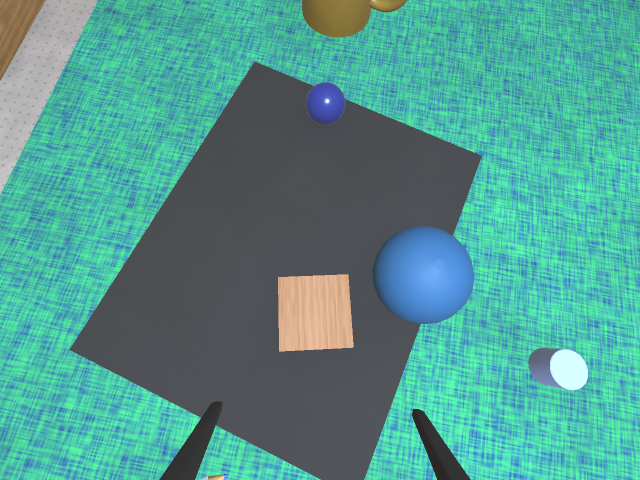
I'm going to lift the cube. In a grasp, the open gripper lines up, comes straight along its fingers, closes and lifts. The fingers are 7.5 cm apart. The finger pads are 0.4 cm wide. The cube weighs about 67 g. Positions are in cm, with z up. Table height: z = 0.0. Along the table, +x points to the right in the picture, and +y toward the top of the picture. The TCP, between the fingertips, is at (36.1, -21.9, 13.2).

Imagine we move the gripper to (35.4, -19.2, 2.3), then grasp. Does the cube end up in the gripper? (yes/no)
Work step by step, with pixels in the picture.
Open fingertips: (251, 335) and (354, 340)
Their height above the table: 2.3 cm
Way in: clear.
The fingers overlap it by 2.6 cm from their tips.
Width at the pads: 4.7 cm
Once gripped, the pads press on it head-on.
Weight: about 67 g
Center of mass: (314, 313)
The pads can hold that.
Answer: yes

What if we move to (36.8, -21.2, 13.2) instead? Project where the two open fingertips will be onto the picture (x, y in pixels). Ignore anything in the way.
(241, 387) and (428, 395)

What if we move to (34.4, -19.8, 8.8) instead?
(213, 346) and (354, 352)

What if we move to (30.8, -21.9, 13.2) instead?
(84, 406) and (279, 414)

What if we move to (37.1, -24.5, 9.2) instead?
(258, 450) and (412, 455)

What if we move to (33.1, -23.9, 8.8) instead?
(178, 433) and (329, 438)

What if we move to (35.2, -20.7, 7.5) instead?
(231, 363) and (364, 368)

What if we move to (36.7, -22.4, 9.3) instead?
(251, 403) and (401, 409)

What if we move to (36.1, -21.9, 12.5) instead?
(226, 402) and (407, 409)
